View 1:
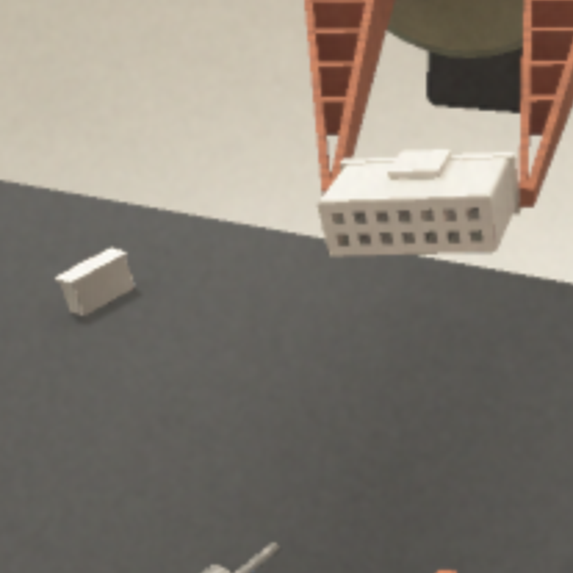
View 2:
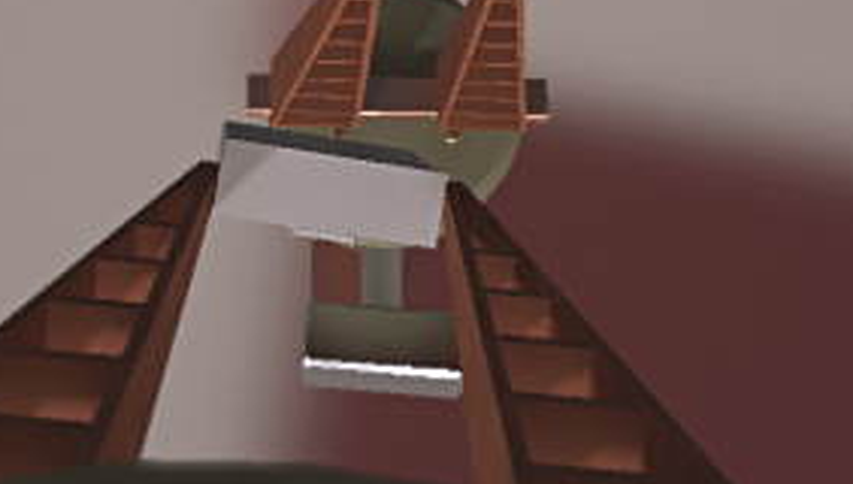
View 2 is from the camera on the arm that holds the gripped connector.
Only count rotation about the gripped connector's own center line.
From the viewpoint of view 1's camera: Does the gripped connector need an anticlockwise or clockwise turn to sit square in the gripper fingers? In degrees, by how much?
Clockwise, 6 degrees
